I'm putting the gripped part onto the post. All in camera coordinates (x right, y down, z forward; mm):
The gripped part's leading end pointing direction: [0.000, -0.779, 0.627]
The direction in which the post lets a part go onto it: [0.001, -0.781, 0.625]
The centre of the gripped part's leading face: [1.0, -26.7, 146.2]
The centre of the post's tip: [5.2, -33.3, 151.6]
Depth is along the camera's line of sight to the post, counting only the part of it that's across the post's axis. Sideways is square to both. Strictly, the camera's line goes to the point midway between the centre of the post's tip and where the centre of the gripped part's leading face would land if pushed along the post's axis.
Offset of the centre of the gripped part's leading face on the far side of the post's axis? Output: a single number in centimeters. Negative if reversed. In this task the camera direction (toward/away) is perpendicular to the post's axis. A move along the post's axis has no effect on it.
-0.02
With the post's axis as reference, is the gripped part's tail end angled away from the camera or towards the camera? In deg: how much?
0°
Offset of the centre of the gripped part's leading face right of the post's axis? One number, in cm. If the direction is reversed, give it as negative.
-0.41
